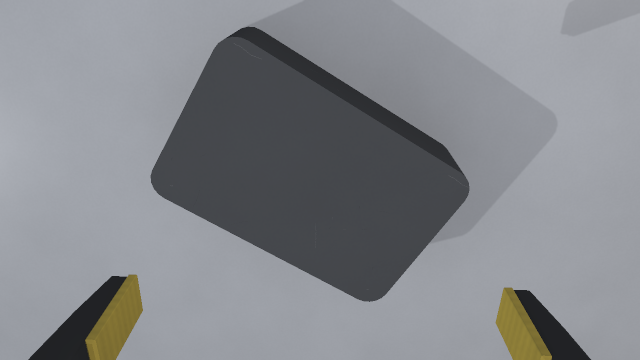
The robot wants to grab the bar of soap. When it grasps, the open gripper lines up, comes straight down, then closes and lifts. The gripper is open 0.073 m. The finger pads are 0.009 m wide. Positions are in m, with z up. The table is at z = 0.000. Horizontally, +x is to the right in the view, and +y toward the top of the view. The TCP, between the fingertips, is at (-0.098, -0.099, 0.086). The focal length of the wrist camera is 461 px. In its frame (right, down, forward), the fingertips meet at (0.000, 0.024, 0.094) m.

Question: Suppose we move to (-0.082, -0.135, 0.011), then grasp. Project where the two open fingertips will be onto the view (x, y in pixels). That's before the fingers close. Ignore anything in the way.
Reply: (269, 245) and (459, 251)

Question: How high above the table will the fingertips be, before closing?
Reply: 0.011 m

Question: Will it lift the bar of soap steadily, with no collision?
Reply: No
